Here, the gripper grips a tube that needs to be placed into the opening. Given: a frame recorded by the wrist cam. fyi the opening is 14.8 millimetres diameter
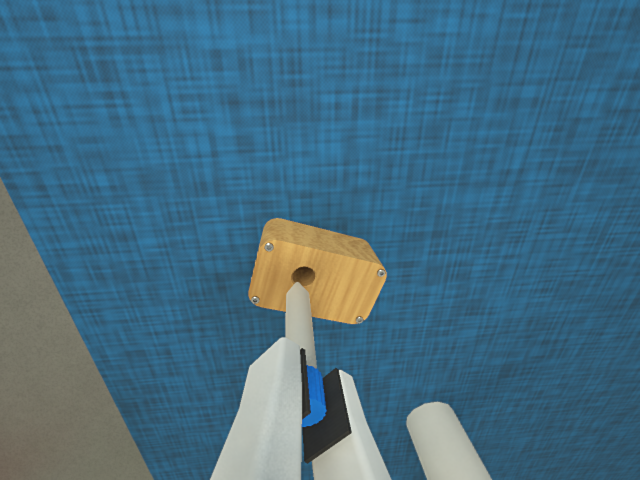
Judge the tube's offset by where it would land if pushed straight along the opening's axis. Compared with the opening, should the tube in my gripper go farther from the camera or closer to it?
It should go closer to the camera.

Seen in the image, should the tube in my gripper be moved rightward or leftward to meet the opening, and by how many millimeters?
Rightward, 5 mm
